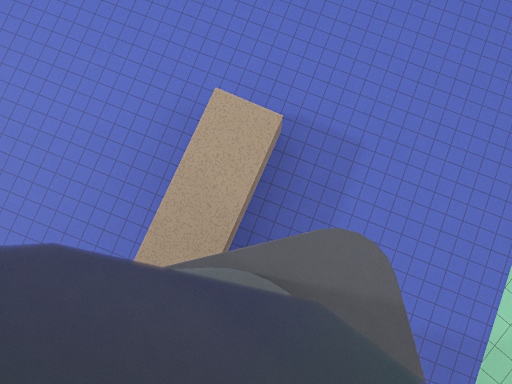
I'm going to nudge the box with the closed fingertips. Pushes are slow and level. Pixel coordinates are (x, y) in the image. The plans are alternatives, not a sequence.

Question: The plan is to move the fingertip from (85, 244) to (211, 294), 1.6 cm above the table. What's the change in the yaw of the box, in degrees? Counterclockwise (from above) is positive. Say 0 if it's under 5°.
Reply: 39

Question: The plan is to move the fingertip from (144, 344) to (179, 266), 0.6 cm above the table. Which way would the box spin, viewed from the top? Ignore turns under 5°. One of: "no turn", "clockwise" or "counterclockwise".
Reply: no turn

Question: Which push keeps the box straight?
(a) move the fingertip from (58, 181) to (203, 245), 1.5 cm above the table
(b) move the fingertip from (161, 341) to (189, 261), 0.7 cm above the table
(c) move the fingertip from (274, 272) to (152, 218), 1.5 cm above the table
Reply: (b)

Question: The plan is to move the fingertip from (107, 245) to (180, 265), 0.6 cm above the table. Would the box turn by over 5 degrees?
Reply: Yes.

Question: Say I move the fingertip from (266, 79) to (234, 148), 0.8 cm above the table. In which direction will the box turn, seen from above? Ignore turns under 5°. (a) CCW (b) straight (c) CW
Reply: b

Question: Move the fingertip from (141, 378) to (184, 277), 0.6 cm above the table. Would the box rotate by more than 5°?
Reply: No.

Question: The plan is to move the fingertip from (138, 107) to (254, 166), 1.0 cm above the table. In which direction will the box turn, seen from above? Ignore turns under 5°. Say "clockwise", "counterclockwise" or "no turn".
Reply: clockwise

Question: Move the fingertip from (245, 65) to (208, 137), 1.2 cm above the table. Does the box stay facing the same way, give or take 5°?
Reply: No

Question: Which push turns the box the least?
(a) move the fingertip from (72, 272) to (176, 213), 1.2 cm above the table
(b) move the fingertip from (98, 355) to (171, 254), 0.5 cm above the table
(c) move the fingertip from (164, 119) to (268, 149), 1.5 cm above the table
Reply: (b)

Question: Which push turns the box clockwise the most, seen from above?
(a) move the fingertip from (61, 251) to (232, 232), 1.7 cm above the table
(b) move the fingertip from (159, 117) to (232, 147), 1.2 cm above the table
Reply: (b)
